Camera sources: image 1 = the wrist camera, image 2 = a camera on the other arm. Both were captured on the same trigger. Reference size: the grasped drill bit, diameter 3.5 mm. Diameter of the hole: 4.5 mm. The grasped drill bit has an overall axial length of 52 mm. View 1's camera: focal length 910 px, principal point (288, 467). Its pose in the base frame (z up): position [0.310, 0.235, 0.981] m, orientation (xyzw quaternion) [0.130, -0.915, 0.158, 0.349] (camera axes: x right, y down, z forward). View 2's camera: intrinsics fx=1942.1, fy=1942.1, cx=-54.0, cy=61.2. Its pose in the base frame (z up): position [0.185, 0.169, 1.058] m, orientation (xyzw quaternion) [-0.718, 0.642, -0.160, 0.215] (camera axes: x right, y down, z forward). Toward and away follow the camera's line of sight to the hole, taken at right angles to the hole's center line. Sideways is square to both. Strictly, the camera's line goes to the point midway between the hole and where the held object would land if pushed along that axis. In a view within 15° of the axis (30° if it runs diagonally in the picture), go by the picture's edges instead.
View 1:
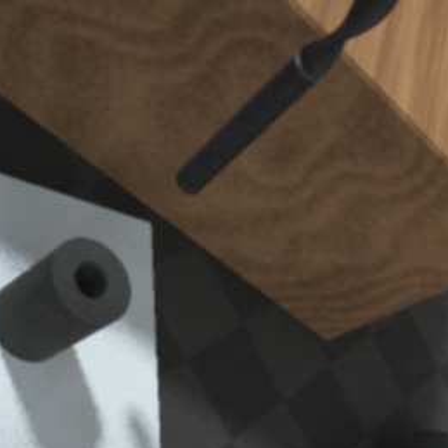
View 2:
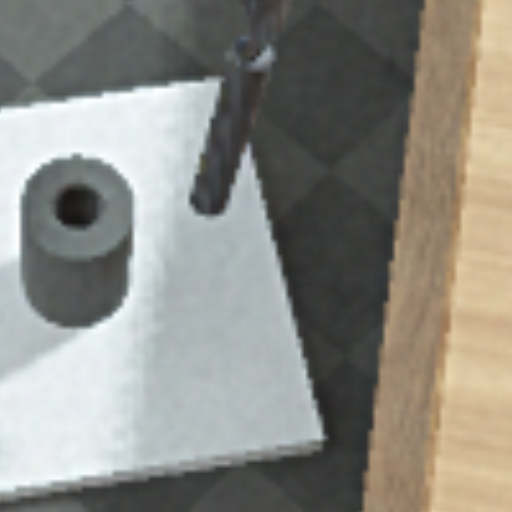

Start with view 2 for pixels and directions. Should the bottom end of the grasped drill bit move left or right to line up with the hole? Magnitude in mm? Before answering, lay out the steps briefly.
Leading end at (208, 202), hole at (77, 205)
Gap along the axis ≈ 10.7 mm
Pushed straight in, it lands at (200, 253)
Its miss has a component of 126.4 px right
Scale that way ≈ 10.6 px/mm
Offset = 126.4 / 10.6 = 11.9 mm
=> 11.9 mm left
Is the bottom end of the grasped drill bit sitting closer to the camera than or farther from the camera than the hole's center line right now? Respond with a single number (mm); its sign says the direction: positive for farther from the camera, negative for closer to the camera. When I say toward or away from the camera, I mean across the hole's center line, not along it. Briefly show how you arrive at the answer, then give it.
View 2: leading end at (208, 202), hole at (77, 205)
View 1: leading end at (186, 183), hole at (92, 280)
Let g be the gap along the axis, d the offset away from view 2's camera, and s the offset to the right in view 2
s ≈ 11.9 mm
In view 2 it looks 0.7 mm out along the axis: 0.45 g + 0.89 d - 0.06 s = 0.7
In view 1 it looks 16.0 mm out along the axis: 0.63 g - 0.44 d + 0.64 s = 16.0
Solving: g = 10.7 mm, d = -3.8 mm
=> -3.8
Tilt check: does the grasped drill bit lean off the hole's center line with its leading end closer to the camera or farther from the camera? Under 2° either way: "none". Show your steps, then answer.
Leading end at (208, 202)
20 mm back along its center line: (245, 75)
If it were straight, that would be at (225, 90)
The difference has a component of 17.8 px farther from the camera
At about 10.65 px/mm, that's 17.8 / 10.65 = 1.7 mm
Its rear end leans asin(1.7 / 20) = 5° that way, so its leading end points closer to the camera
=> Closer
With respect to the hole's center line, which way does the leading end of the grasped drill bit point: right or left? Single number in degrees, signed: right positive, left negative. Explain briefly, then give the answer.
Leading end at (208, 202)
20 mm back along its center line: (245, 75)
If it were straight, that would be at (225, 90)
The difference has a component of 19.8 px right
At about 12.51 px/mm, that's 19.8 / 12.51 = 1.6 mm
Its rear end leans asin(1.6 / 20) = 5° that way, so its leading end points left
=> -5
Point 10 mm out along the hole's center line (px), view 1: (138, 251)
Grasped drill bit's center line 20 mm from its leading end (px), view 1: (288, 84)
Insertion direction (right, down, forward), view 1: [-0.68, 0.20, 0.71]
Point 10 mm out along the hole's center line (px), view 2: (78, 156)
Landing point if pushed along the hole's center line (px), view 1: (136, 217)
